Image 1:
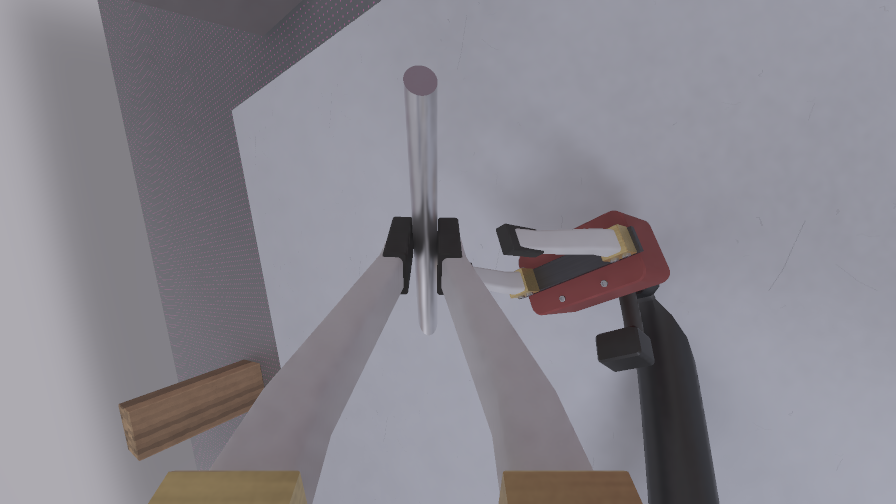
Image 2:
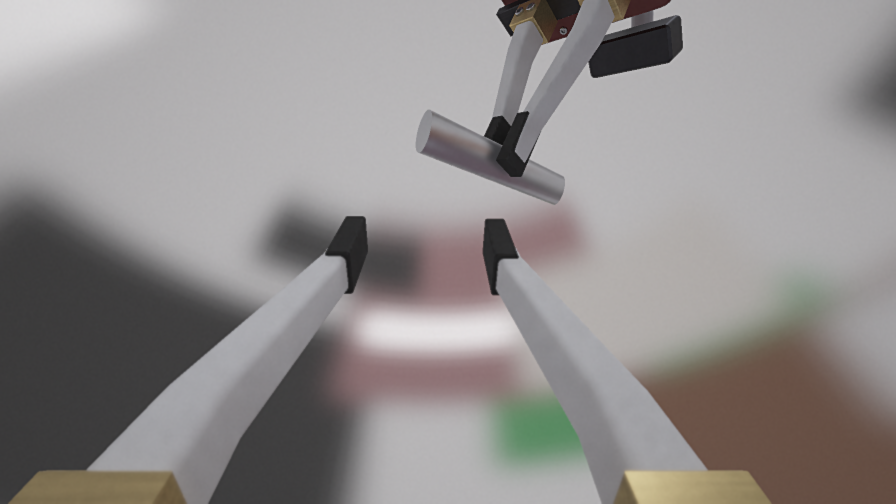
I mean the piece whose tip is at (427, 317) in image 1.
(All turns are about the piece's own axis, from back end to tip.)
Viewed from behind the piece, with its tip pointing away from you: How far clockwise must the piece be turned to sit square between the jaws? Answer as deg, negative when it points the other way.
6
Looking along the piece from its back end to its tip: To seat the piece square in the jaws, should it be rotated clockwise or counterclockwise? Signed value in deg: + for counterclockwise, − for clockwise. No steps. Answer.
-6
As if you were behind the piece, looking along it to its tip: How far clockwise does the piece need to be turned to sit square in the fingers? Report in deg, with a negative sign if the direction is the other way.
6
